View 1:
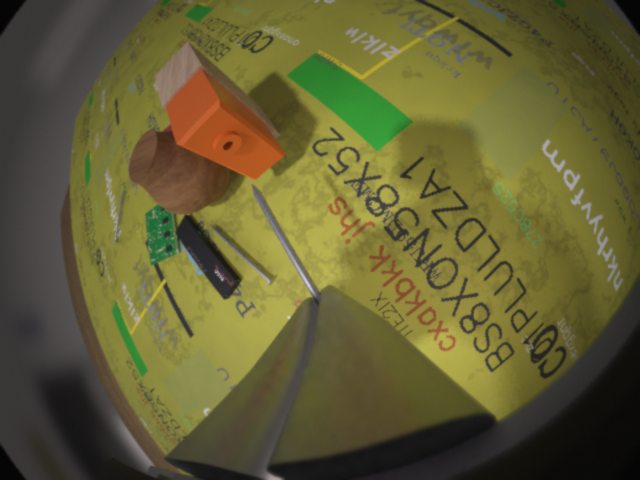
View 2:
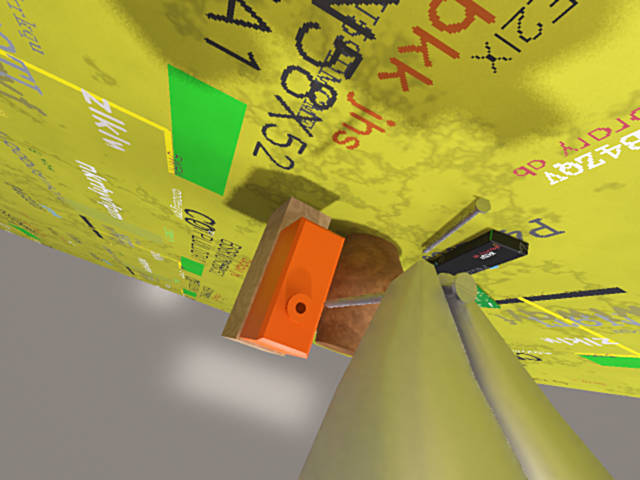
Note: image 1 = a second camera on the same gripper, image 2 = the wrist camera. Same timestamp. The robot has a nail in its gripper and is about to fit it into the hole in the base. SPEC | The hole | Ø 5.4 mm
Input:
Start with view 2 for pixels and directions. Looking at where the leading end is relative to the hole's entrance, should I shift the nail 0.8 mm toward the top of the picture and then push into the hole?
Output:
Not yet. That move goes the wrong way. Move the nail 0.8 mm toward the bottom of the picture. Then push it straight in.
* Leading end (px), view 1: (252, 184)
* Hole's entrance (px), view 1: (228, 145)
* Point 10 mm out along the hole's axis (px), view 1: (236, 160)
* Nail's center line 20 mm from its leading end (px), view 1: (274, 224)
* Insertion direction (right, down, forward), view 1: [-0.53, -0.83, 0.20]
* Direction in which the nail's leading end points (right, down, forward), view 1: [-0.52, -0.84, 0.17]
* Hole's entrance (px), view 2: (300, 307)
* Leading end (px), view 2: (323, 304)
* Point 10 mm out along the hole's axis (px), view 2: (309, 307)
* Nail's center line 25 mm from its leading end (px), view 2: (357, 300)
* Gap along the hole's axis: 24.9 mm
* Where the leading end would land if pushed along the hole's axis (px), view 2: (299, 306)
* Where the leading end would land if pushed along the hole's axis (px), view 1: (230, 144)
